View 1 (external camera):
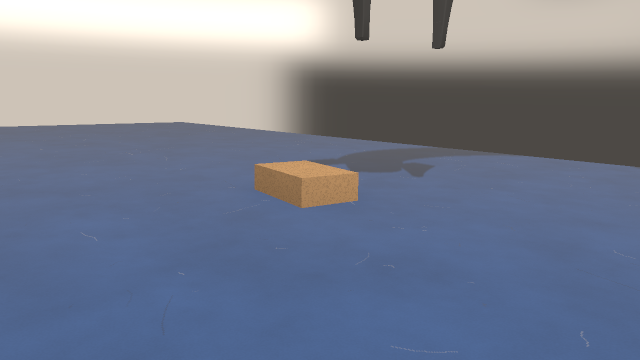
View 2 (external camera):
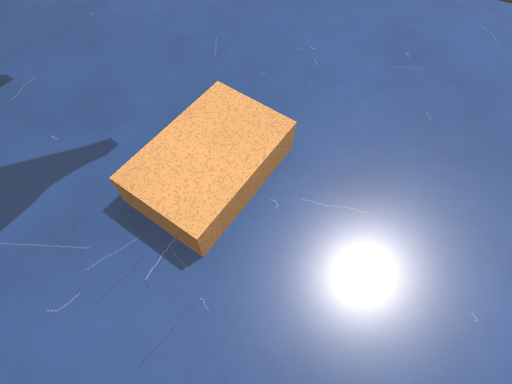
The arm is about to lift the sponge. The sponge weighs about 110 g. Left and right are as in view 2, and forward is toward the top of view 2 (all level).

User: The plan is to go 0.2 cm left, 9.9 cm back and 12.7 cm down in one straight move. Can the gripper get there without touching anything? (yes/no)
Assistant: no
